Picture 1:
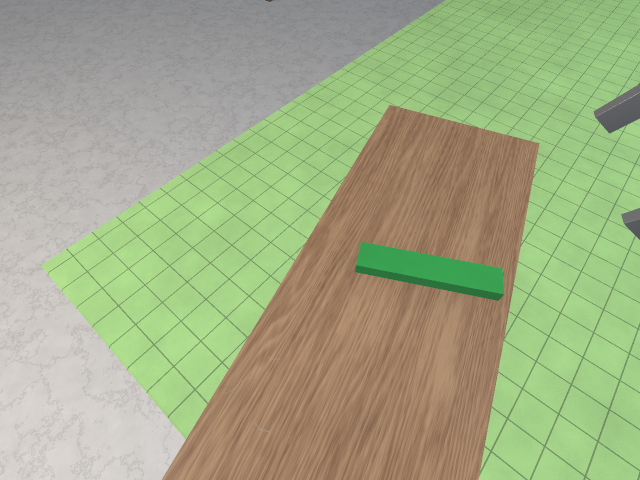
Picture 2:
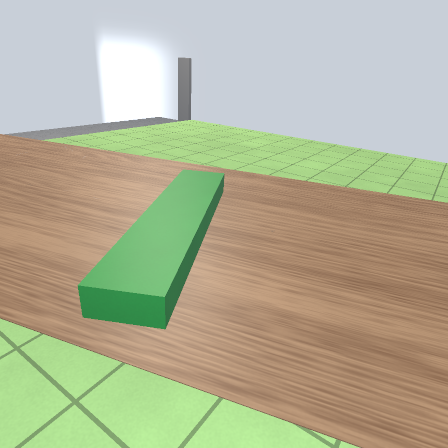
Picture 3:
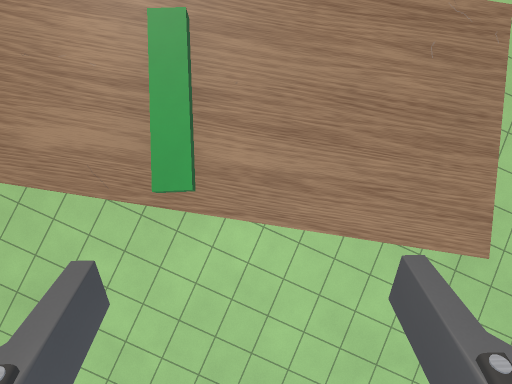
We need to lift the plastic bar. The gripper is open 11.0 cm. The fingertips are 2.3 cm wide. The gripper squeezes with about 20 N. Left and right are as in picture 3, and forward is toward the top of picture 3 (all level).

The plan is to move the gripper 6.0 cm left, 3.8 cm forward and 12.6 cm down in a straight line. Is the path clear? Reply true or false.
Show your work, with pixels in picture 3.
Path of the gripper's tip: (250, 281) to (173, 199)
Height above the table: 11.5 cm to -1.1 cm
After 12.5 cm, a finger hits the table at (95, 219).
Answer: false
